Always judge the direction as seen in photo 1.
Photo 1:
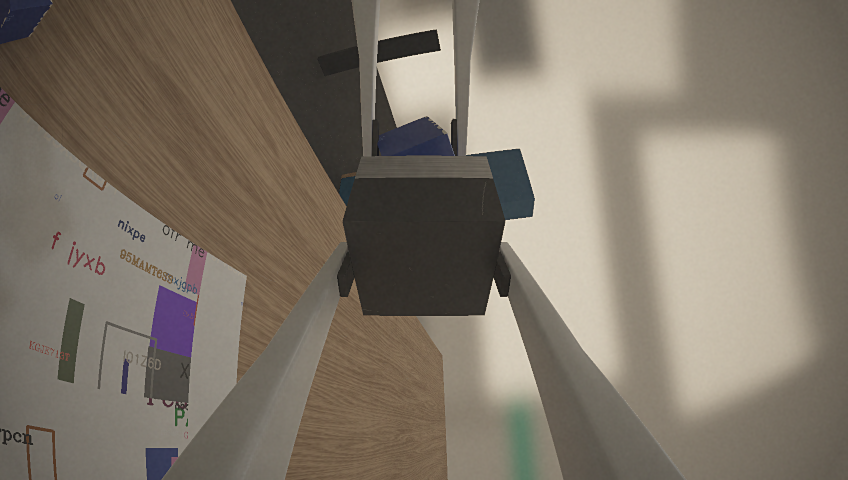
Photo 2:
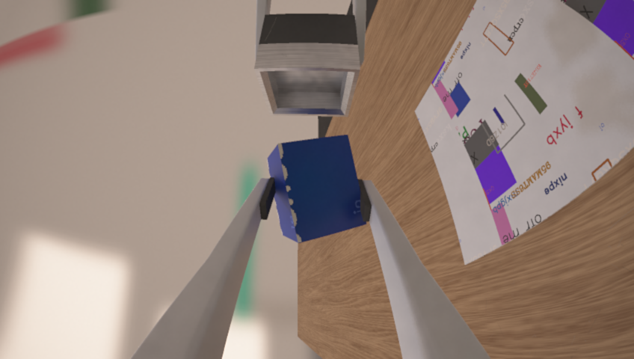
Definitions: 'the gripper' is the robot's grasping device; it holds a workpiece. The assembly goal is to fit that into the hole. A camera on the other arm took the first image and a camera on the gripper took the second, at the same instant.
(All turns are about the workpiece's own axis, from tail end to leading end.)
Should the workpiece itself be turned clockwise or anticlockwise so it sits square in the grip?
Clockwise
